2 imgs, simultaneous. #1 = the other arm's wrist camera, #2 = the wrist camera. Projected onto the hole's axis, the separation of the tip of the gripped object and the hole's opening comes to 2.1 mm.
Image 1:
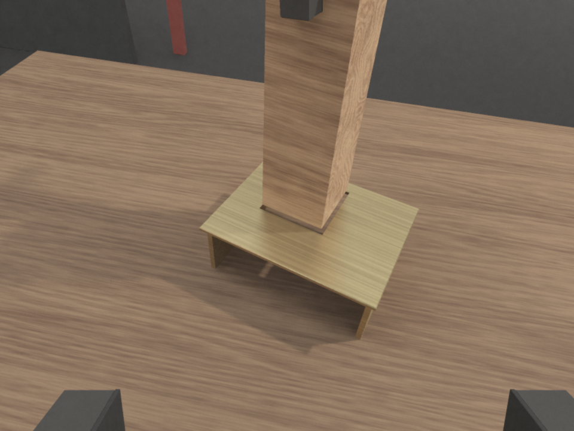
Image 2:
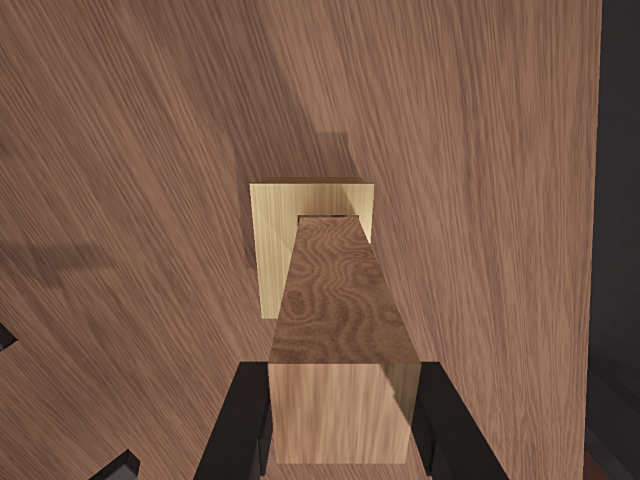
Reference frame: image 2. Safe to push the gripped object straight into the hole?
Yes. It's lined up and straight, so guide it straight in.
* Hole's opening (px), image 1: (305, 200)
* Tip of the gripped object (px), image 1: (305, 196)
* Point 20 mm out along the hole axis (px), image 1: (308, 173)
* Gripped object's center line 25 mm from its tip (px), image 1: (309, 161)
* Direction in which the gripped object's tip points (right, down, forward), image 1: [-0.05, 0.70, 0.71]
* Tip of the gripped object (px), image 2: (328, 244)
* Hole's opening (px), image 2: (327, 243)
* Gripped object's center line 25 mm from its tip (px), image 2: (330, 260)
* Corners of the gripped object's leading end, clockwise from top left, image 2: (300, 217), (358, 217), (355, 269), (301, 269)
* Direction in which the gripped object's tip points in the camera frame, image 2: [0.00, -0.36, 0.93]
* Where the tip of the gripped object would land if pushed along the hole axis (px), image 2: (328, 242)
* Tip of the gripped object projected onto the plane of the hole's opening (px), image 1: (305, 199)
